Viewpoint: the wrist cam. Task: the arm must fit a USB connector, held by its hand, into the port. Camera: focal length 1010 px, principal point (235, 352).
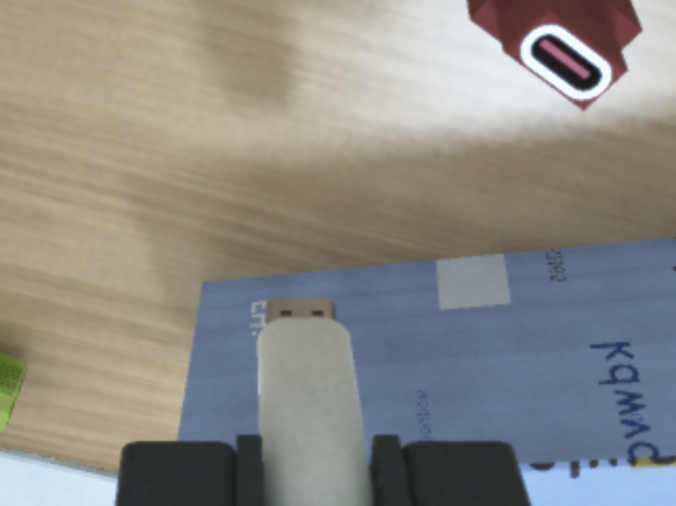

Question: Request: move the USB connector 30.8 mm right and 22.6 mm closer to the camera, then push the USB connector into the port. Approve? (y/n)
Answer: No. Tilt the USB connector's tail end 6 degrees left and 7 degrees farther from the camera, pivoting on its tip. Twist it 34 degrees clockwise, as seen from its tail end. Then make that move, and push it straight in.
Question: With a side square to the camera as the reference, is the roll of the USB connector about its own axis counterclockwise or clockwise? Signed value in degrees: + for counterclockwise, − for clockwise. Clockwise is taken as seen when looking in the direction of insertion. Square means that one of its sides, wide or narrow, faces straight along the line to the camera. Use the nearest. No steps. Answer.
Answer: -6
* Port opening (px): (566, 63)
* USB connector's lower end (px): (300, 305)
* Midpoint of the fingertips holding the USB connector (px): (314, 471)
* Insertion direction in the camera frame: [0.09, -0.72, 0.69]
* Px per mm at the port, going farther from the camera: 8.6
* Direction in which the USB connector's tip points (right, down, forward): [0.00, -0.61, 0.79]
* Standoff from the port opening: 9.3 mm
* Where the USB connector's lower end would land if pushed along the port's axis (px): (303, 255)
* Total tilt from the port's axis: 10 degrees
